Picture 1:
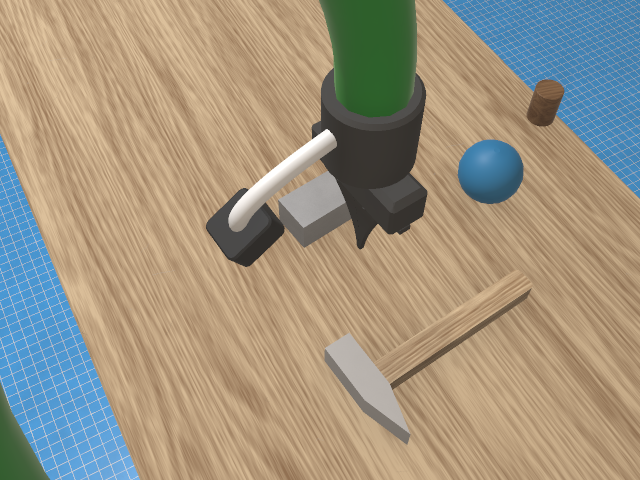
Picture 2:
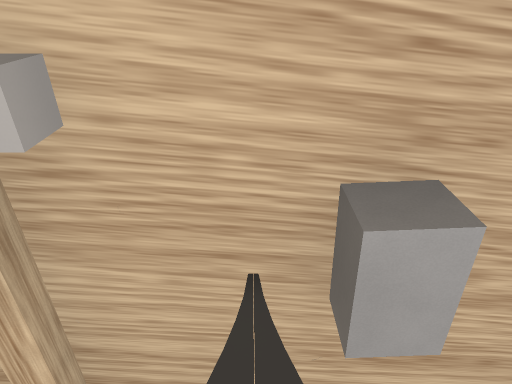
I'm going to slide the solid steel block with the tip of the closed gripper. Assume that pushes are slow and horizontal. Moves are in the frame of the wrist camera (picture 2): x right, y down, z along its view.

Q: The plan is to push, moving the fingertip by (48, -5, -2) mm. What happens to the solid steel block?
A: It slides along with almost no turn.
